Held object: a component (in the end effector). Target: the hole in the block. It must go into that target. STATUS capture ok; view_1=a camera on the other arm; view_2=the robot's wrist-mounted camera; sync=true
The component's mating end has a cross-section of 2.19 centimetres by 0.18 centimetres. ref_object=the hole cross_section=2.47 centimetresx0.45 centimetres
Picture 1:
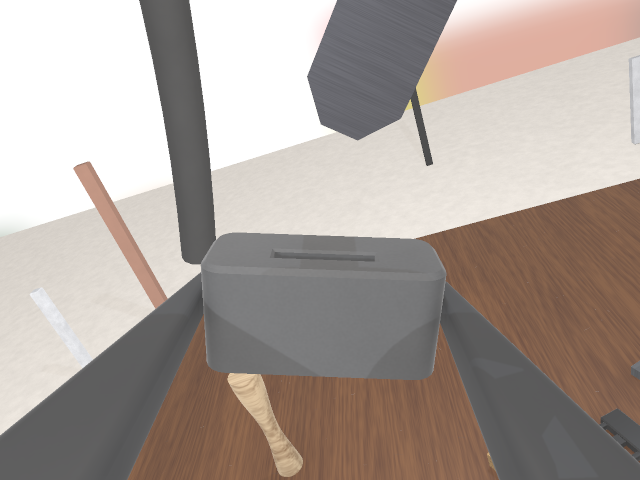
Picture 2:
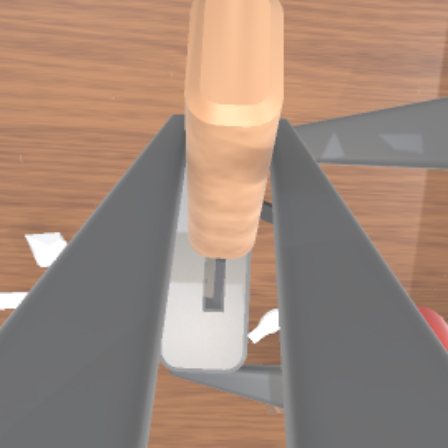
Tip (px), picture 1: (339, 132)
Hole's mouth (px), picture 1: (324, 254)
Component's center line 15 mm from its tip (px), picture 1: (368, 65)
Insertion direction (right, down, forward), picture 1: [-0.03, 0.93, 0.36]
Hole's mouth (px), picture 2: (215, 262)
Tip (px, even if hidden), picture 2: (218, 264)
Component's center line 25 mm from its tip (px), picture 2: (220, 230)
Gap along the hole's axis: 29.5 mm
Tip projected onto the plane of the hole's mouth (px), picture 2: (217, 254)
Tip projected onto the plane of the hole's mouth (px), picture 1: (333, 256)
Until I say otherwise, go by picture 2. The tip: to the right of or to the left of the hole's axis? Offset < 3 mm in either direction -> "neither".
neither
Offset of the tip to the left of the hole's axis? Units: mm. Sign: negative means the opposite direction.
-0.6
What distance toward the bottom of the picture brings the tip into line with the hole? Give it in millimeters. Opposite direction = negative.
2.2
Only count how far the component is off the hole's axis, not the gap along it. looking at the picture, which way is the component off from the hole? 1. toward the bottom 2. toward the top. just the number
2
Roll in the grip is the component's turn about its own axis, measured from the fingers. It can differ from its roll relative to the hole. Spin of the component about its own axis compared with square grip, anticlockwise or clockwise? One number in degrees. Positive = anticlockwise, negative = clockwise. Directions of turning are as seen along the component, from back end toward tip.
0
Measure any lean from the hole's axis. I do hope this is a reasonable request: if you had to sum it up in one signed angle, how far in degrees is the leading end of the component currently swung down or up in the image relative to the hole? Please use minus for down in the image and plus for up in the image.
-21°
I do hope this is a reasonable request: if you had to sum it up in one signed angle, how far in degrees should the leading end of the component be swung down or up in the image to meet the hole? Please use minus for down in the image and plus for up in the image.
+21°
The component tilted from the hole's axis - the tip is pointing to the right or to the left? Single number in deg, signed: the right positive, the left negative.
-1
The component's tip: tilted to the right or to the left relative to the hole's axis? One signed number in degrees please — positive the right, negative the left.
-1
